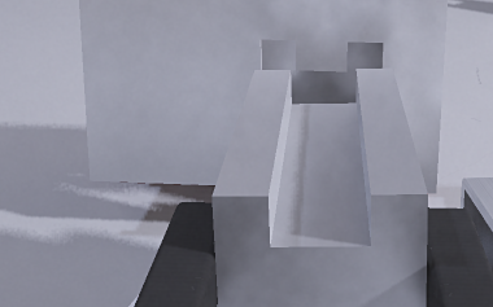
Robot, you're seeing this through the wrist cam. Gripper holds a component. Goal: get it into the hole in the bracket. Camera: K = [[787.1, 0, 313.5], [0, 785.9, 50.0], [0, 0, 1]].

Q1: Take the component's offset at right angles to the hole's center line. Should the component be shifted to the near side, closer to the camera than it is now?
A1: No
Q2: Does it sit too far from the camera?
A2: No.
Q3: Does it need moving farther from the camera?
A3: Yes.
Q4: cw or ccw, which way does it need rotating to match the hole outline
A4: cw
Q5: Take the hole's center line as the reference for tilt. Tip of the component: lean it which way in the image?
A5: Right
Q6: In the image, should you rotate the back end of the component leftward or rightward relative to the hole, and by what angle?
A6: Leftward, 2°
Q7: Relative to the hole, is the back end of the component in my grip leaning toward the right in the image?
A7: Yes
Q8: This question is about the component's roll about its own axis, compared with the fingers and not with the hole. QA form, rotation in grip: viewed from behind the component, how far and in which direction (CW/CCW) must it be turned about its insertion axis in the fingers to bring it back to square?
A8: 2° CW
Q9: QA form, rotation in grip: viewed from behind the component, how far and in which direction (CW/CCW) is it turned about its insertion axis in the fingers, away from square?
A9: 2° CCW
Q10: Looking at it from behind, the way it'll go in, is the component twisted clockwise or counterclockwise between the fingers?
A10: counterclockwise
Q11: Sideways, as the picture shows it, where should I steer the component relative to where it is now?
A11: Further left
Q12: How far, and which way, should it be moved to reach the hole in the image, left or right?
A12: 1.9 mm left
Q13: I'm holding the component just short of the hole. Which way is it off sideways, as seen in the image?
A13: Right.
